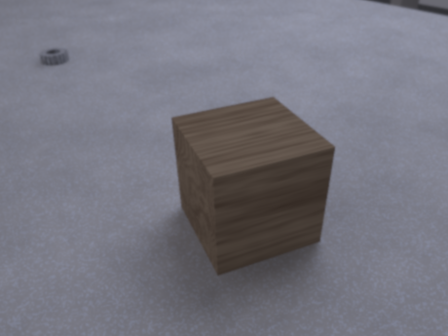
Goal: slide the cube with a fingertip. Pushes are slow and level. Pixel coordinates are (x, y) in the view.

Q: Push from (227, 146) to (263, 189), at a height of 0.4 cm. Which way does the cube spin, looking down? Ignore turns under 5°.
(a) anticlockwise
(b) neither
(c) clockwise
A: c
